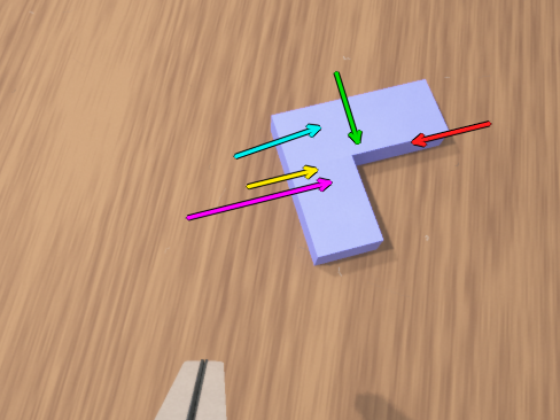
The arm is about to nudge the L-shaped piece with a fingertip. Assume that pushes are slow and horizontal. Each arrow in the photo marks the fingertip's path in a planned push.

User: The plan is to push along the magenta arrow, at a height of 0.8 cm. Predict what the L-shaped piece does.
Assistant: It slides, and turns counterclockwise by about 10° (seen from above).
